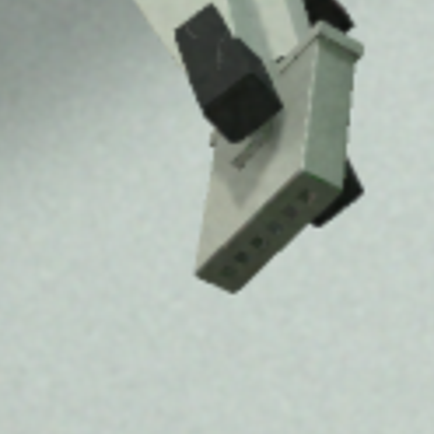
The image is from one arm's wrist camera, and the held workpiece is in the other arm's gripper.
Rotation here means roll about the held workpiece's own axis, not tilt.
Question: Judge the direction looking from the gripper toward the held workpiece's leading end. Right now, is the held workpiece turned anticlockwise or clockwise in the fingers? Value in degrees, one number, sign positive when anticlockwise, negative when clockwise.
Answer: -20
